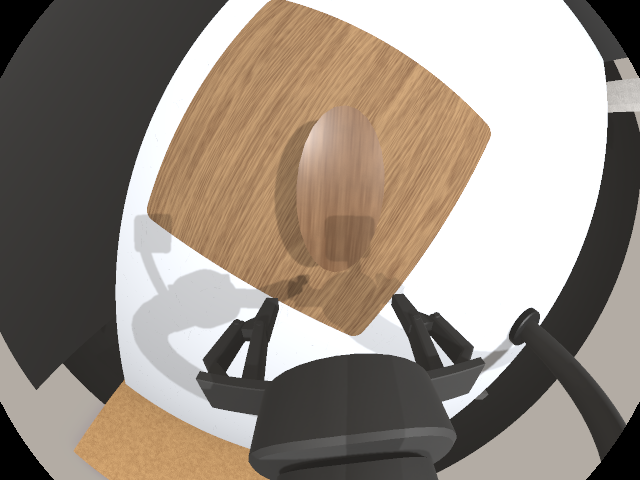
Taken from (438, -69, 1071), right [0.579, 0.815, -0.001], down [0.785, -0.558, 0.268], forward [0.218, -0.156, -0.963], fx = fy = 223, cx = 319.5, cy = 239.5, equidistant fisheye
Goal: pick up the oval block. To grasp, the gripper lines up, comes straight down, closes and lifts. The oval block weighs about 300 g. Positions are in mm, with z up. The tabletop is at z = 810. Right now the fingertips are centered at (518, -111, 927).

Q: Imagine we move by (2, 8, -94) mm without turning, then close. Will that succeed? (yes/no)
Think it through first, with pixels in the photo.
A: Open fingertips: (298, 257) and (374, 256)
Their height above the table: 23 mm
Way in: clear.
The fingers overlap it by 20 mm from their tips.
They meet a corner or a slope.
That's too steep for friction to hold.
Answer: no

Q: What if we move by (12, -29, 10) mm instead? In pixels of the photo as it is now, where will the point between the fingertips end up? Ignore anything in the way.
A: (314, 338)

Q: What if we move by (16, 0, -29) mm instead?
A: (343, 298)
